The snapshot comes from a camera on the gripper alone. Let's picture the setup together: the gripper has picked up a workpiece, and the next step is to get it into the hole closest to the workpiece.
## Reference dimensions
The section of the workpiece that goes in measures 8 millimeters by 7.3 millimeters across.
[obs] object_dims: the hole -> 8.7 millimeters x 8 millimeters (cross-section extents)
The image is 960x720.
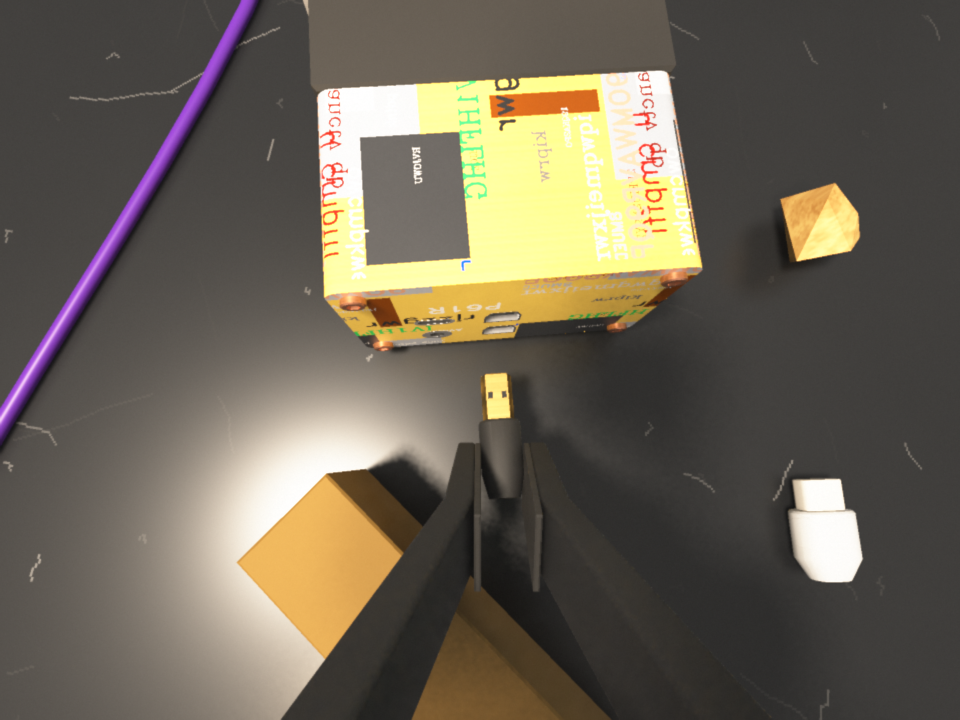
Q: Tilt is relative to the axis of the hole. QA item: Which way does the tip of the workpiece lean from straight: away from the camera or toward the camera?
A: The tip leans 6° away from the camera.

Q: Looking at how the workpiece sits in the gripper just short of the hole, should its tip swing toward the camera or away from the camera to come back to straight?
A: Its tip should swing 6° toward the camera.

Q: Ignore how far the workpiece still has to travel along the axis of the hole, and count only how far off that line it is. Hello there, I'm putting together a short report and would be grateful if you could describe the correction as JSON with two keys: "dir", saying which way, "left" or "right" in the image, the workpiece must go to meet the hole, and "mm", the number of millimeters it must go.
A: {"dir": "right", "mm": 3.5}
